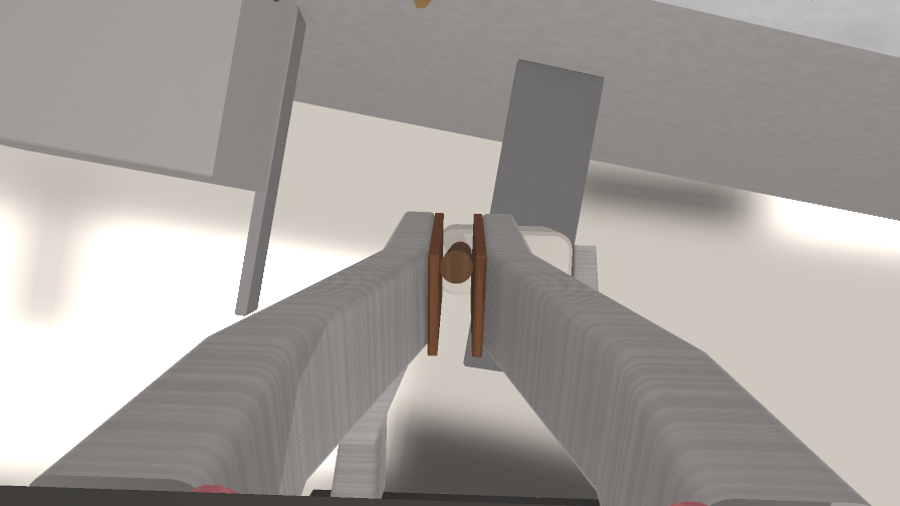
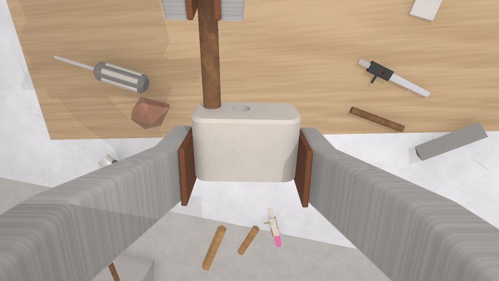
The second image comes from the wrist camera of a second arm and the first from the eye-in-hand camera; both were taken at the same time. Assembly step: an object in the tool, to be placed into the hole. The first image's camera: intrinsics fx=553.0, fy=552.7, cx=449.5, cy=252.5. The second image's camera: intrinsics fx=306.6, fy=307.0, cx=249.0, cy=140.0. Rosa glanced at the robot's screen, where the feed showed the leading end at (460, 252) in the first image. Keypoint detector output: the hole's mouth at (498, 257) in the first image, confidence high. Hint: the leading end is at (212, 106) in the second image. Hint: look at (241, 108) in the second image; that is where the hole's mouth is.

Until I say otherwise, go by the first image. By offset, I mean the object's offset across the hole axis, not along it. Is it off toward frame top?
Yes
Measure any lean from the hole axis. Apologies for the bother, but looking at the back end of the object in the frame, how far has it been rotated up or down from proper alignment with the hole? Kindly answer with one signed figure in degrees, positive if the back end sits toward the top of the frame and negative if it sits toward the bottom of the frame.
+3°
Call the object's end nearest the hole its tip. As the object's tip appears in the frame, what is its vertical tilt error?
Tip tilted down
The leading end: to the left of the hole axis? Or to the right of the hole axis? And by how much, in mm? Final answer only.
11 mm left
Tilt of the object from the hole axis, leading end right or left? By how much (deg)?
1 deg right
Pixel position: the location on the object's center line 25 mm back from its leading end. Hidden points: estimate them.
(458, 258)
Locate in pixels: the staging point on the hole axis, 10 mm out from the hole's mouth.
(500, 262)
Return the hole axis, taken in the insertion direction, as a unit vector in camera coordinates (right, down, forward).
[0.02, -0.11, 0.99]
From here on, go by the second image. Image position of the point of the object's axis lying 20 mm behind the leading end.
(209, 53)
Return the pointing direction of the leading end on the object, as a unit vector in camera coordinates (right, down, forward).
[0.00, 0.92, 0.40]
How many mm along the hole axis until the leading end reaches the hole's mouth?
0 mm
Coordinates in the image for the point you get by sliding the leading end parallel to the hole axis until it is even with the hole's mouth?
(212, 107)
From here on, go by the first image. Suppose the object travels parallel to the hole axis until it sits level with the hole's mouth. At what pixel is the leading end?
(460, 252)
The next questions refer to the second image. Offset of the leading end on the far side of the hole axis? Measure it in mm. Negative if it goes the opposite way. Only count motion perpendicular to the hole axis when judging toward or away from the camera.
2
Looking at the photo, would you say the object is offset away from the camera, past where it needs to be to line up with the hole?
Yes
